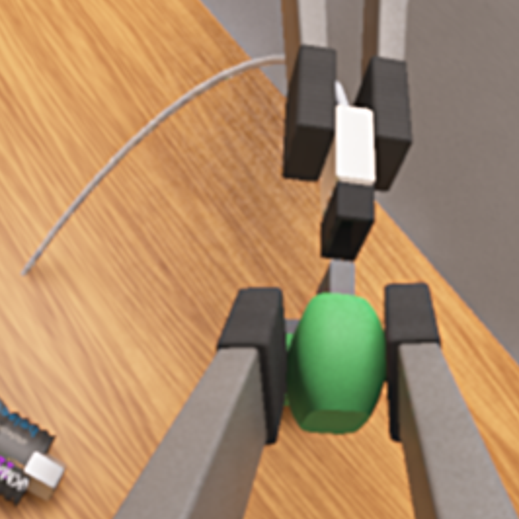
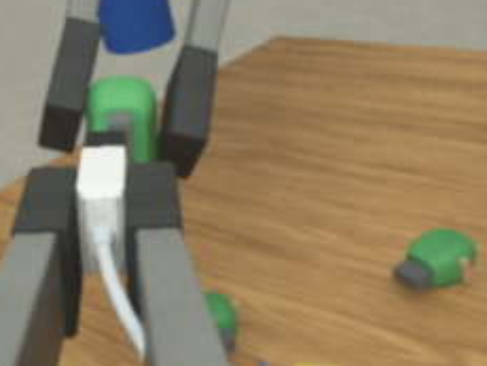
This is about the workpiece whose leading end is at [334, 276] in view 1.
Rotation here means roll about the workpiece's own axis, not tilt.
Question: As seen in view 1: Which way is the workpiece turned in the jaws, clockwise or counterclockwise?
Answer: Clockwise
